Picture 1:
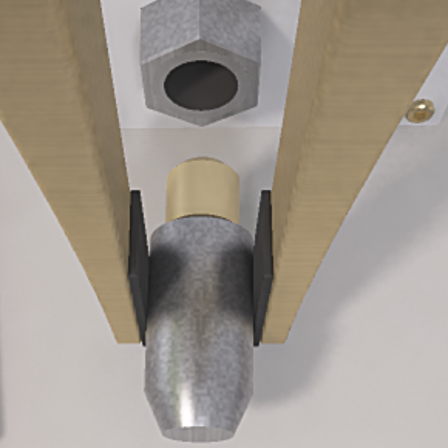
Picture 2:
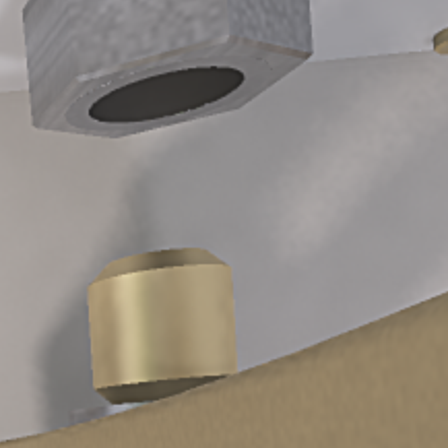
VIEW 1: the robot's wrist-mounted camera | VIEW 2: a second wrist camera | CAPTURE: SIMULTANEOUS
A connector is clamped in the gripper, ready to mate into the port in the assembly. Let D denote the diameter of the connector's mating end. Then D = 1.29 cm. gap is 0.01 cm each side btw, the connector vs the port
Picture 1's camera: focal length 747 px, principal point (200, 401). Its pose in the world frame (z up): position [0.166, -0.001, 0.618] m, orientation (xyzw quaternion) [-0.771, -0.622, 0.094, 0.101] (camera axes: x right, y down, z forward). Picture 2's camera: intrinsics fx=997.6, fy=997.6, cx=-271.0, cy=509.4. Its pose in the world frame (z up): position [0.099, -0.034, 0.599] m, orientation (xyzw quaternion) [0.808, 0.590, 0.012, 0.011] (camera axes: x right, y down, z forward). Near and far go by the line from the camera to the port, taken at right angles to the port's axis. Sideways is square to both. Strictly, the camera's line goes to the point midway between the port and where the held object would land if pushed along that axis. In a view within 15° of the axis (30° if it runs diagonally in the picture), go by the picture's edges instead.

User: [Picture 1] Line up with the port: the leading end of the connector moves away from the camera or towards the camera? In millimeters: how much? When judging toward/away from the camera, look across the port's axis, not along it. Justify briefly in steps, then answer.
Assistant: Picture 1: tip at (203, 171), port at (201, 86)
Picture 2: tip at (156, 258), port at (164, 96)
Let g be the gap along the axis, d the offset away from picture 1's camera, and s the offset to the right in picture 1
s ≈ 0.4 mm
In picture 1 it looks 13.9 mm out along the axis: 0.78 g + 0.63 d = 13.9
In picture 2 it looks 14.6 mm out along the axis: 0.96 g + 0.26 d + 0.13 s = 14.6
Solving: g = 13.8 mm, d = 5.0 mm
Final answer: towards, 5.0 mm
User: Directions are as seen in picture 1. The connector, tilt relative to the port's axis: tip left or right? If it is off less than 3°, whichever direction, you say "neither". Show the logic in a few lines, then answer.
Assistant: Tip at (203, 171)
30 mm back along its center line: (200, 329)
If it were straight, that would be at (203, 329)
The difference has a component of 3.5 px left
At about 5.98 px/mm, that's 3.5 / 5.98 = 0.6 mm
Its back end leans asin(0.6 / 30) = 1° that way, so its tip points right
Final answer: neither
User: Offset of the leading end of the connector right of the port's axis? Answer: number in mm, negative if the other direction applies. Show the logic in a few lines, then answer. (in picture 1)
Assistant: Tip at (203, 171), port at (201, 86)
Gap along the axis ≈ 13.8 mm
Pushed straight in, it lands at (203, 105)
Its miss has a component of 2.2 px right
Scale that way ≈ 5.56 px/mm
Offset = 2.2 / 5.56 = 0.4 mm
Final answer: 0.4
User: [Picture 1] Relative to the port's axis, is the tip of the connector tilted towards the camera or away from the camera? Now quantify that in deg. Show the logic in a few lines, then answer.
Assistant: If it were straight, the connector would be seen about 57° from end-on
It's seen about 58° from end-on
Its back end leans 58 - 57 = 1° away from the camera, so its tip points towards the camera
Final answer: towards, 1°
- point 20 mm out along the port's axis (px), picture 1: (201, 186)
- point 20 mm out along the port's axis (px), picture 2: (182, 314)
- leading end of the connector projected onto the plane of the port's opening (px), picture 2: (144, 116)
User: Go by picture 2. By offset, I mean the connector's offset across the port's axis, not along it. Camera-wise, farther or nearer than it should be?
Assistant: Farther
